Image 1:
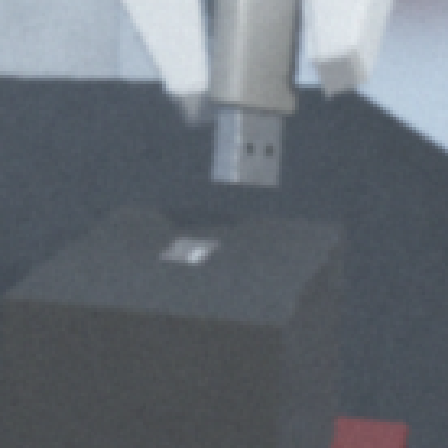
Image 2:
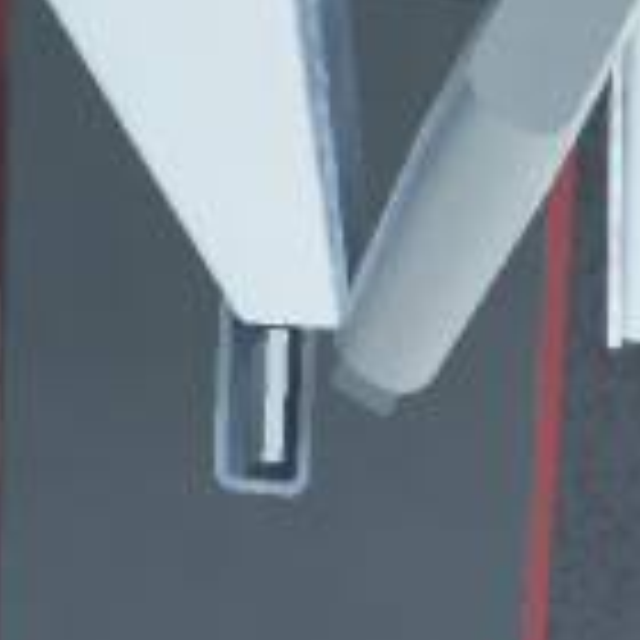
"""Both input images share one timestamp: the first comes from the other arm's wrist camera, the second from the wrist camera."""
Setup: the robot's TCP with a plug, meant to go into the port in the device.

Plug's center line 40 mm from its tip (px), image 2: (536, 62)
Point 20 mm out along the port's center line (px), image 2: (303, 358)
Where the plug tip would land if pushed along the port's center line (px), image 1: (241, 249)

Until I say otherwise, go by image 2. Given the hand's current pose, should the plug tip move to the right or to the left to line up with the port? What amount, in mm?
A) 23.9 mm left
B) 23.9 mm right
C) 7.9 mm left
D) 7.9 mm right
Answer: C

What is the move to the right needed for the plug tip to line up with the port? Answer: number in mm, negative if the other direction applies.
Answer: -7.9
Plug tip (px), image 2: (394, 330)
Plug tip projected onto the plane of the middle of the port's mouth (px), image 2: (369, 350)

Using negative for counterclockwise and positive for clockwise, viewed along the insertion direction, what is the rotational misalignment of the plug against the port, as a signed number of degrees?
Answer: +26°

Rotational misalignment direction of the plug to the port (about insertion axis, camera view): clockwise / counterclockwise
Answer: clockwise

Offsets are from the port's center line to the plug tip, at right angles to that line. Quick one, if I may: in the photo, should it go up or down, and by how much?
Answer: Down, 3.4 mm

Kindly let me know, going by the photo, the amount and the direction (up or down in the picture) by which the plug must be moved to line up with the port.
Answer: Down, 3.4 mm
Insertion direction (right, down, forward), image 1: [-0.05, 1.00, 0.03]
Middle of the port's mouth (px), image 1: (189, 250)
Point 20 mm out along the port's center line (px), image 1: (195, 124)

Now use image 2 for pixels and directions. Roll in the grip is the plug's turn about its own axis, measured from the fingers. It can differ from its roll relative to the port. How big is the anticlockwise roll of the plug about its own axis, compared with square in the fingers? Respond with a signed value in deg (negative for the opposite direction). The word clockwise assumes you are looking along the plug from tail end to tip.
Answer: -24

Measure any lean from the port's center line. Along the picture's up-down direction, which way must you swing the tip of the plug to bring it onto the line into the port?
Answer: Upward

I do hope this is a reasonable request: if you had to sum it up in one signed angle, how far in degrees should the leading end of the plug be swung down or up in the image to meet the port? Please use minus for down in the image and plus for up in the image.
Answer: +12°
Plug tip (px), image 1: (245, 184)
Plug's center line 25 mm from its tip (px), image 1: (257, 28)
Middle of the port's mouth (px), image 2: (264, 392)
